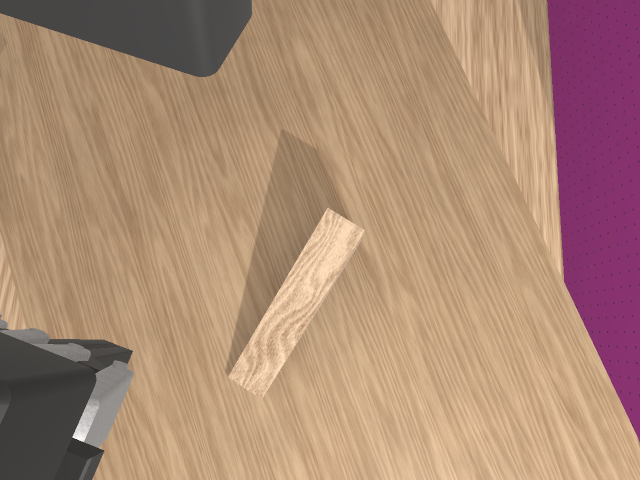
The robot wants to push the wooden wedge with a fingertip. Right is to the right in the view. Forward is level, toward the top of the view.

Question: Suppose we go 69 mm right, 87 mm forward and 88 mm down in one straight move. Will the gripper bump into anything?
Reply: No
